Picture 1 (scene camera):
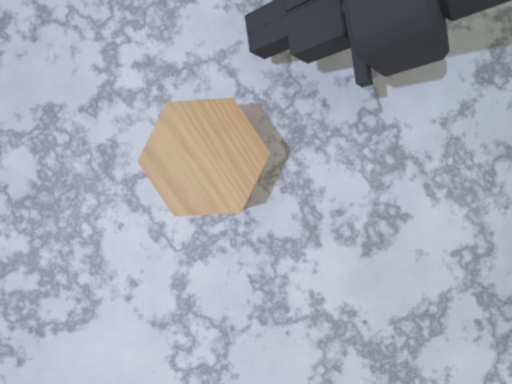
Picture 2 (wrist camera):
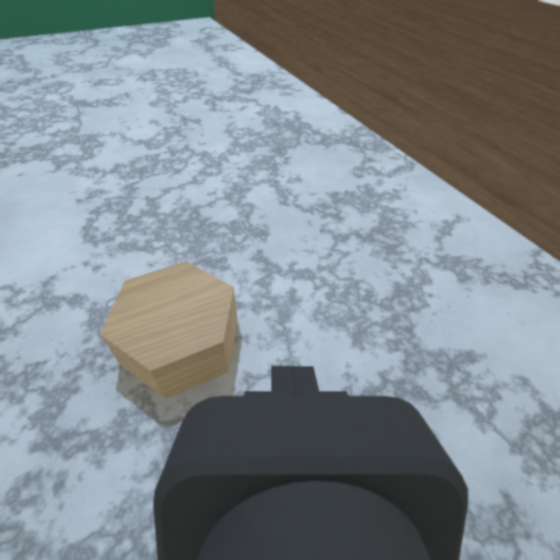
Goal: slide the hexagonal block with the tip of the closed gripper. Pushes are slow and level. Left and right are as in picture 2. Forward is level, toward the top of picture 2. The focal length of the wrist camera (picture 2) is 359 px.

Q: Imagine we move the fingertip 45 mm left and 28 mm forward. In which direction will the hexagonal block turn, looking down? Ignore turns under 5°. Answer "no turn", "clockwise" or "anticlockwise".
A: no turn

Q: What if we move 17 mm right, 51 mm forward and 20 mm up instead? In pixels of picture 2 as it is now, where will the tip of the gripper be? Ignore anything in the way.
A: (322, 277)
